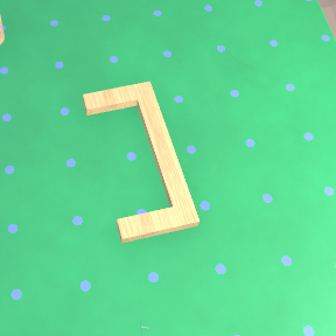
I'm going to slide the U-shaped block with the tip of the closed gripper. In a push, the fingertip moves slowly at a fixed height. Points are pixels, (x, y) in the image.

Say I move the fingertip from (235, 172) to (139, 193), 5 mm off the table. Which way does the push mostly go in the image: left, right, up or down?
left

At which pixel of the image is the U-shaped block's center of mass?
(148, 153)

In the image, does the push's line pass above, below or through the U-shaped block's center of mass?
Below it

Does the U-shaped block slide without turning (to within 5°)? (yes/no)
no
